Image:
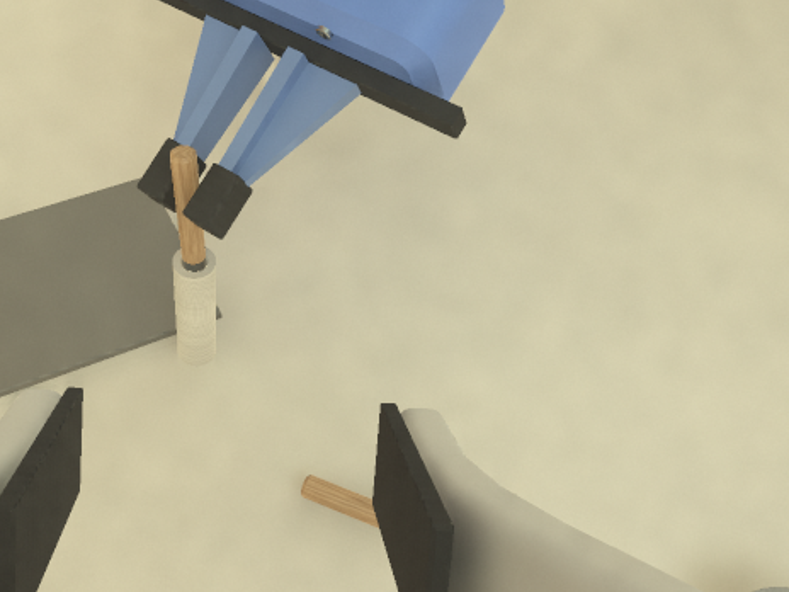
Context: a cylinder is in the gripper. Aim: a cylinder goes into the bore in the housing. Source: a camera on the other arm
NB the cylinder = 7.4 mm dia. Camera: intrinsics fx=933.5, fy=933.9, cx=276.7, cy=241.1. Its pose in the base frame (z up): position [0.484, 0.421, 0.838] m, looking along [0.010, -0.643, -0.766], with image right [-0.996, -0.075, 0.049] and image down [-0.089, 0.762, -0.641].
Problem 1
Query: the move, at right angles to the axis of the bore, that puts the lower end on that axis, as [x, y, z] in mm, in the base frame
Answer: [-0.1, -0.1, 0.0]

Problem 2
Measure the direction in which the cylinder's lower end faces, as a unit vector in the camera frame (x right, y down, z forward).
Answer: [0.00, 0.67, 0.75]

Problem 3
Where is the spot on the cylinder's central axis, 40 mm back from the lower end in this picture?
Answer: (184, 162)

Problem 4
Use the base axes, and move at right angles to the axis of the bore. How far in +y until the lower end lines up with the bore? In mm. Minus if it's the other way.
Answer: 0

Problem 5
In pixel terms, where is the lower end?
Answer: (194, 257)

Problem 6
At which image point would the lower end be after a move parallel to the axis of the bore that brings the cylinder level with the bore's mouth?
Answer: (194, 261)

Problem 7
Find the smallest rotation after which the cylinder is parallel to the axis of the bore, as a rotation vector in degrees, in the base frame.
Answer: [-2, -3, 0]

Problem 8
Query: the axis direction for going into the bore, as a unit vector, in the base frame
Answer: [0.00, 0.00, -1.00]

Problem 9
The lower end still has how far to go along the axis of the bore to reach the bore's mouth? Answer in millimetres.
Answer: 2 mm

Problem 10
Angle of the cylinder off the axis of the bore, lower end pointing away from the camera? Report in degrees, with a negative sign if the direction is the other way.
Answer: -2.0

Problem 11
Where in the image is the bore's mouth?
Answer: (194, 261)

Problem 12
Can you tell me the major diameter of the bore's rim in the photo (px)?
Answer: 25 px

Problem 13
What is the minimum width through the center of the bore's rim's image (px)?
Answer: 19 px

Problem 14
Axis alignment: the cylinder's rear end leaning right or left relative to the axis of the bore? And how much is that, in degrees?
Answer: Left, 2.8 degrees

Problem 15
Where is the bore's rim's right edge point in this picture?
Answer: (206, 261)
